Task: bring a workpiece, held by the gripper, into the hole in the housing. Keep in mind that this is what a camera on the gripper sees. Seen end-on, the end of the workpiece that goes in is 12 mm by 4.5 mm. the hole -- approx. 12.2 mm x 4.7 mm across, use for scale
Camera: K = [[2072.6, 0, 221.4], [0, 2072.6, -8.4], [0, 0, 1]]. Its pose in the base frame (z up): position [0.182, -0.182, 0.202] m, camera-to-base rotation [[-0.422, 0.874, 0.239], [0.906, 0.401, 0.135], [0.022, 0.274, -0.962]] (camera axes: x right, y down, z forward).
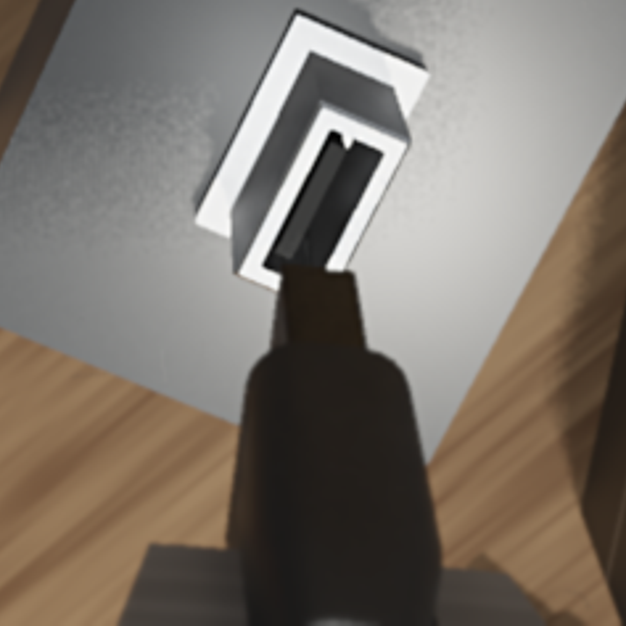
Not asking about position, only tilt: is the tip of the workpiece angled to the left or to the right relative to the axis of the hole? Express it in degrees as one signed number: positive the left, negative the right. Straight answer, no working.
-1

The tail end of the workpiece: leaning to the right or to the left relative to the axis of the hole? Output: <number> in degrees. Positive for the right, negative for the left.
-1
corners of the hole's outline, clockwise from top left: [329, 126], [387, 151], [315, 291], [258, 267]
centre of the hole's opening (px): [322, 210]
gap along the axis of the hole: 31 mm
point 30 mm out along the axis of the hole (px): [356, 397]
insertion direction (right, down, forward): [-0.02, -0.27, 0.96]

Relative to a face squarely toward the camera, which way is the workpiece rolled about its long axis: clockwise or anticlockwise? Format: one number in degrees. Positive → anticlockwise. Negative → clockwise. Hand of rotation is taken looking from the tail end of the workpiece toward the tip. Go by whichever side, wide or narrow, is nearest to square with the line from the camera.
-13
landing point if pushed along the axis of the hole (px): [279, 170]

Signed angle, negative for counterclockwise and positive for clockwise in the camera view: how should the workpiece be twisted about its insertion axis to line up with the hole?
18°

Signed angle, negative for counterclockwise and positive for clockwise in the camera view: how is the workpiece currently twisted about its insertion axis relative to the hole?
-18°

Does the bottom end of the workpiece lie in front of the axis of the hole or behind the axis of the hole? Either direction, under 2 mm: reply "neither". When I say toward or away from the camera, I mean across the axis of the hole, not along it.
in front

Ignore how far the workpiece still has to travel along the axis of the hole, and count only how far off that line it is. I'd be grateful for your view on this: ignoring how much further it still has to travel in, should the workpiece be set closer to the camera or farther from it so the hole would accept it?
farther

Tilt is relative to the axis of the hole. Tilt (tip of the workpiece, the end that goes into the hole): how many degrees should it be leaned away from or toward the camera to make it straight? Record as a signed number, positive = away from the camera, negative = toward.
2°

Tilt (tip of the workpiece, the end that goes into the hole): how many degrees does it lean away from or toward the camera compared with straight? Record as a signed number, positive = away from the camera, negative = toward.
-2°

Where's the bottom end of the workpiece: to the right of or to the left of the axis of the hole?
left

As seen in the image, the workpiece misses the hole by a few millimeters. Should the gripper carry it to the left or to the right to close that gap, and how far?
To the right, 3 mm
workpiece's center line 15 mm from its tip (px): [319, 492]
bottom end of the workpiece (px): [305, 357]

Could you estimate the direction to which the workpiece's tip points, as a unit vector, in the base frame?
[-0.03, 0.00, -1.00]

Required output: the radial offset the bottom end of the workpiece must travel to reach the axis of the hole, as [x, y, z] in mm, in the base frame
[1.5, 4.2, 0.0]

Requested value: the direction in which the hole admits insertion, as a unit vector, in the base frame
[0.00, 0.00, -1.00]
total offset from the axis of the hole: 4 mm
